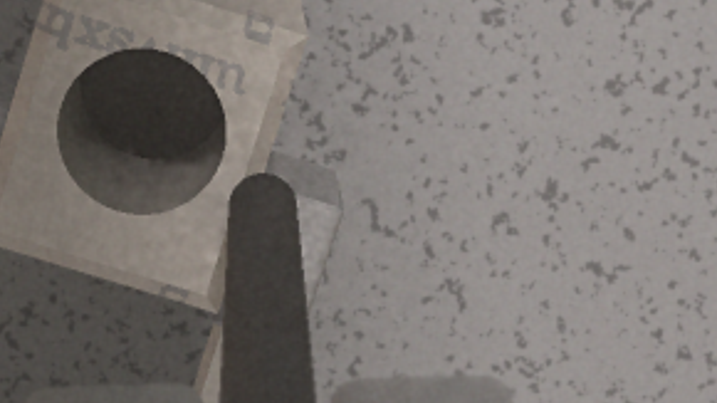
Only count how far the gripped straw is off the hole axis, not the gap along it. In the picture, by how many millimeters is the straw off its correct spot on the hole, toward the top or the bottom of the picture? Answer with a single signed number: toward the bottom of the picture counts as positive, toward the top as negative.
+7.2 mm
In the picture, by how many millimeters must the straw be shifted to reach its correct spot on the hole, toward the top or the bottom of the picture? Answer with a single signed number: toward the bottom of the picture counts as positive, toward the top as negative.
-7.2 mm
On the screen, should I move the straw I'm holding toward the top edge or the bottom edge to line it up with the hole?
top
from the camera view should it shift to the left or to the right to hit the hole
to the left
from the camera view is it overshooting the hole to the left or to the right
to the right
